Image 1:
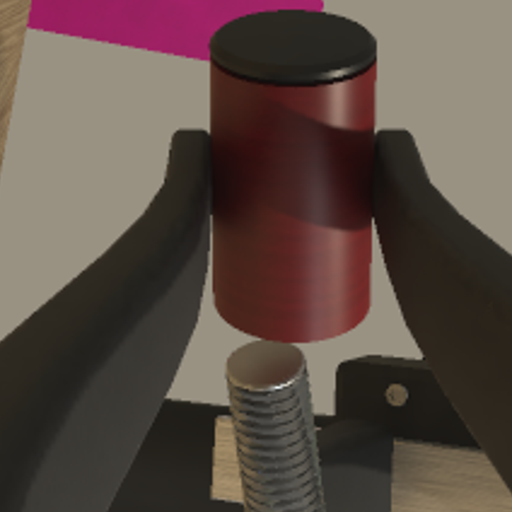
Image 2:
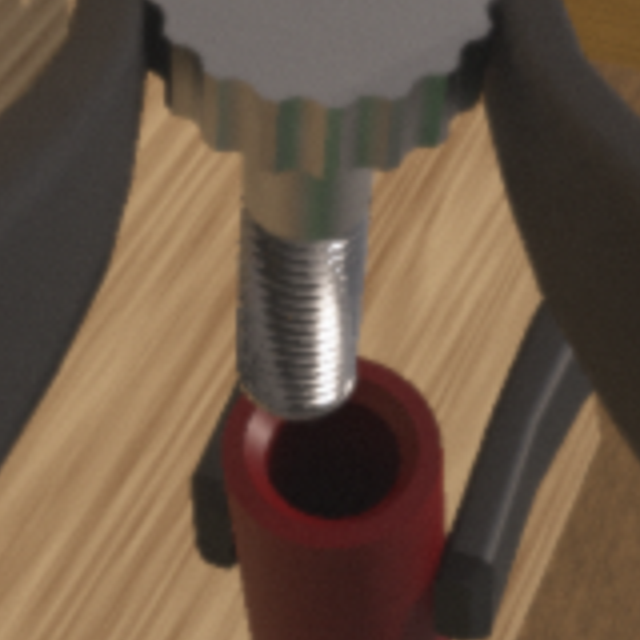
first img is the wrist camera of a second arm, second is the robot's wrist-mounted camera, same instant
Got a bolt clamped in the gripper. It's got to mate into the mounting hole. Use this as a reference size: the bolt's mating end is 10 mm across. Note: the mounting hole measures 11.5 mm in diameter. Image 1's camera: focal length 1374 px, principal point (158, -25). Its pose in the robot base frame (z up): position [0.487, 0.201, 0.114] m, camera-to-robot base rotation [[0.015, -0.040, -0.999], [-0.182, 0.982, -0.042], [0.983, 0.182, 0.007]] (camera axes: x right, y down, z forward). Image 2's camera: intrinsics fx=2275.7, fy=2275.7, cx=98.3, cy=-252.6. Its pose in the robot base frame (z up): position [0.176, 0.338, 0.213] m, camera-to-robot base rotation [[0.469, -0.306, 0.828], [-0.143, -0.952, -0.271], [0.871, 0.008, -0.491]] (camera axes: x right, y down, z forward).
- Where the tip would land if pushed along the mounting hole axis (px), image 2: (301, 423)
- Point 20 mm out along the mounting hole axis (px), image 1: (290, 440)
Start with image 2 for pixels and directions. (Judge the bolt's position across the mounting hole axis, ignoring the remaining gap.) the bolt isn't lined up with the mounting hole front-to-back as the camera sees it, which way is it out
back, away from the camera
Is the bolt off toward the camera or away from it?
away
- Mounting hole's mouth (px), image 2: (331, 447)
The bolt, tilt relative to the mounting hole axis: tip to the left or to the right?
Left
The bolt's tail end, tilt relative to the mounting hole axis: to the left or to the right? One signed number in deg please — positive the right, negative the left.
6
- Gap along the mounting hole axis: 0.78 cm
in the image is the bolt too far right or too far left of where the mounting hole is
too far left
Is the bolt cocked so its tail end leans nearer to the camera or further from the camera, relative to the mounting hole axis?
Nearer
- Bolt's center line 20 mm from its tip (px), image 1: (283, 498)
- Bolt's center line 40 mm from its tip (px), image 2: (314, 62)
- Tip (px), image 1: (265, 361)
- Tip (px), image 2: (295, 369)
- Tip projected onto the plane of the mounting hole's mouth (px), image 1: (265, 304)
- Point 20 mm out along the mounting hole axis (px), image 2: (316, 302)
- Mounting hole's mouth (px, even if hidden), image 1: (291, 298)
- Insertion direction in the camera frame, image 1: [-0.03, -0.95, -0.32]
